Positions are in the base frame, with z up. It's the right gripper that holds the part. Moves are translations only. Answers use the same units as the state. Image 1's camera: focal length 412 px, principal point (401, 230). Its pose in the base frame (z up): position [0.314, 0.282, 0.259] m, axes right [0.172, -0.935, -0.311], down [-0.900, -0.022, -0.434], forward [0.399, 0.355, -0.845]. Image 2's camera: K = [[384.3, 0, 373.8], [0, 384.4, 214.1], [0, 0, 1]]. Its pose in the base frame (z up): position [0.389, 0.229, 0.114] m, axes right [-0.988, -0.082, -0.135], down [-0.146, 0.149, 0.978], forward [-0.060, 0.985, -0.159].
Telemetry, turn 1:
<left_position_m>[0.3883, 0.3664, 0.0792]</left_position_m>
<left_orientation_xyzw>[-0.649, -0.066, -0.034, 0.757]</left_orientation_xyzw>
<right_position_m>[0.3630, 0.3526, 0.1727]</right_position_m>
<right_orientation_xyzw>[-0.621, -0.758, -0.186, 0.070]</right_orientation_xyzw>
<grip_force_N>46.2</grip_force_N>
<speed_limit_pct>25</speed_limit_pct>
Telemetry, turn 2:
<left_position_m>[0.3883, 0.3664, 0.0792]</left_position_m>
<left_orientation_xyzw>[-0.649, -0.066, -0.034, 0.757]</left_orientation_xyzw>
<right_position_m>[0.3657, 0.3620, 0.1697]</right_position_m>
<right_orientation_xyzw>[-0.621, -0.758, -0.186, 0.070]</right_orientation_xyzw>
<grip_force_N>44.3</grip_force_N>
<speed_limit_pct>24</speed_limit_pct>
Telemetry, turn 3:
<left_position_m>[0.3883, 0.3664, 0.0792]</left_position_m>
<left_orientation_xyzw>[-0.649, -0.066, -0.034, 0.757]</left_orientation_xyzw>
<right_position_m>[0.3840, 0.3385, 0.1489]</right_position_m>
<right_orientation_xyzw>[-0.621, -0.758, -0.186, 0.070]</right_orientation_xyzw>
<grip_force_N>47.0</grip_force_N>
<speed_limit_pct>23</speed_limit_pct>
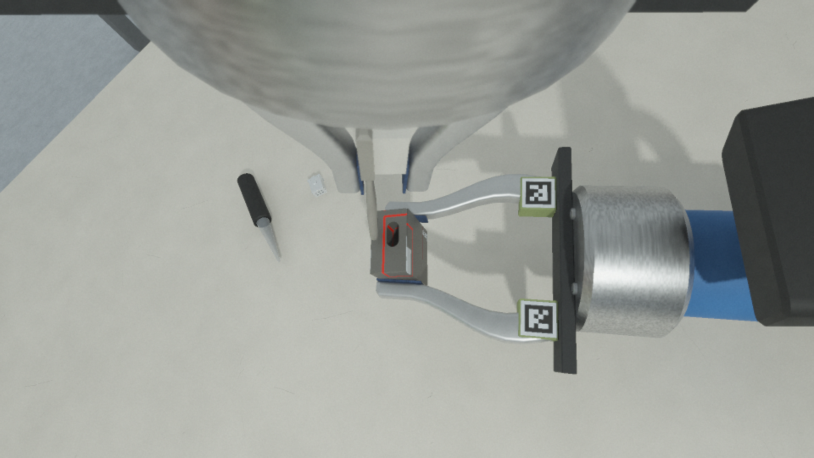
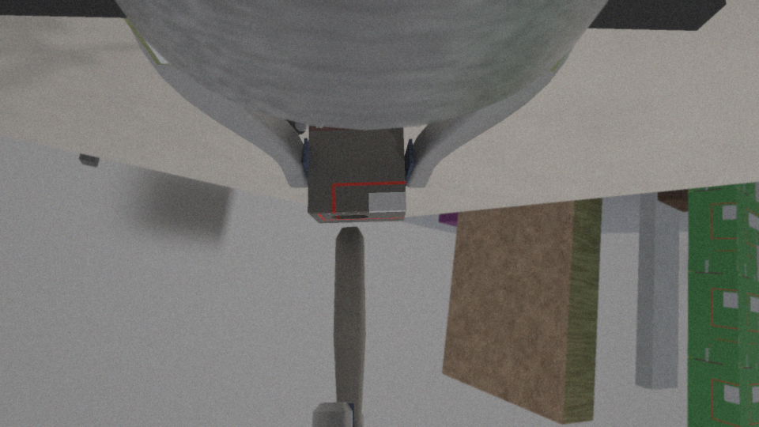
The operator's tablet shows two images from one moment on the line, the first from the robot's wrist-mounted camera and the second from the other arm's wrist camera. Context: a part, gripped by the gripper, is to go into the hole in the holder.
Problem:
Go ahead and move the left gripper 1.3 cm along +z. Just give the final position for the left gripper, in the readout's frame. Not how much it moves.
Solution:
[0.3883, 0.3664, 0.0922]
